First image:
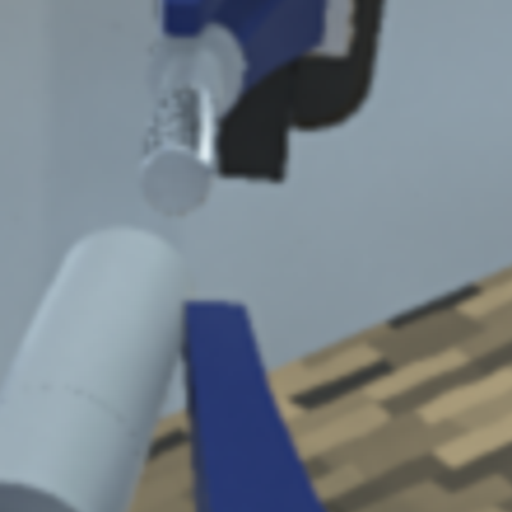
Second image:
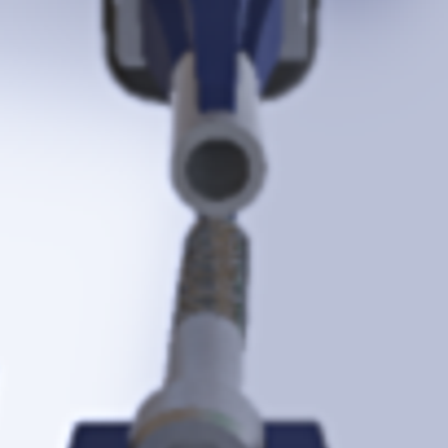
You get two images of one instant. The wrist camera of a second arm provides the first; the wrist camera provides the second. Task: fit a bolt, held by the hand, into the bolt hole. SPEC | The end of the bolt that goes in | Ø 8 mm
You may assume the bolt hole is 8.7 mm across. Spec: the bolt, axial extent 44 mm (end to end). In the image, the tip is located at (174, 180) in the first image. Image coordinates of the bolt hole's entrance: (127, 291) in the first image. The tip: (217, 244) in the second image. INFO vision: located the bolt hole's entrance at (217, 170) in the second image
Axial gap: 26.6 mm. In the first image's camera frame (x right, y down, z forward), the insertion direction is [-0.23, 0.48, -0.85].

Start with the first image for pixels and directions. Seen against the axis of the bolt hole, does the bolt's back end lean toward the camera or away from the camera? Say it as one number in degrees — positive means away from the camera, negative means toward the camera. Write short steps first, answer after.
Tip at (174, 180)
30 mm back along its center line: (190, 96)
If it were straight, that would be at (214, 84)
The difference has a component of 19.5 px away from the camera
At about 7.62 px/mm, that's 19.5 / 7.62 = 2.6 mm
Its back end leans asin(2.6 / 30) = 5° that way, so its tip points toward the camera
=> 5
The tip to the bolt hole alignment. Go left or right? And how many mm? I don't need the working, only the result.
Left, 0.2 mm
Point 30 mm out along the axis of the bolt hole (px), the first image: (179, 165)
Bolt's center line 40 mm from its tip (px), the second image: (196, 444)
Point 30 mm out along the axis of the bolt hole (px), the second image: (221, 256)
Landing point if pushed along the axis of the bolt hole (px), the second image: (214, 169)
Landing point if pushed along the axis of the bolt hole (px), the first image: (127, 295)
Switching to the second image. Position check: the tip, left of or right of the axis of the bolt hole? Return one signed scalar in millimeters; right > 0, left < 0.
-0.4
